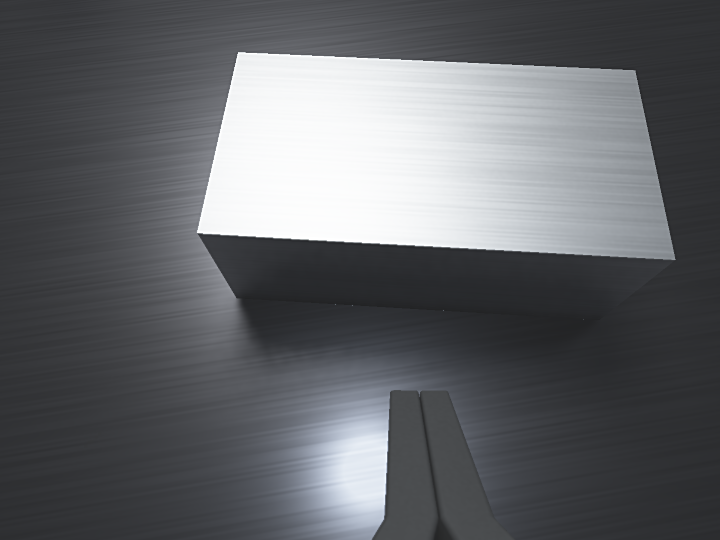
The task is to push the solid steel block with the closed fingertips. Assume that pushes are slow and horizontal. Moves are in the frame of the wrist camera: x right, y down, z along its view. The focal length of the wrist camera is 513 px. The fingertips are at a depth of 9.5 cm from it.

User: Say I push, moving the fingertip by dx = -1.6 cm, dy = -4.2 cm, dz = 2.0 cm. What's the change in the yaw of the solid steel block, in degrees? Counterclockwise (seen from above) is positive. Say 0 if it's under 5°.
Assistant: -30

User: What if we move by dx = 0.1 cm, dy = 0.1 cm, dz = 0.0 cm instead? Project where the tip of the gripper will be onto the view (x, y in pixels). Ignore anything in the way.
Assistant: [419, 440]

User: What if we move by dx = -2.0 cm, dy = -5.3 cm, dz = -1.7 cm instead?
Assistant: [300, 125]
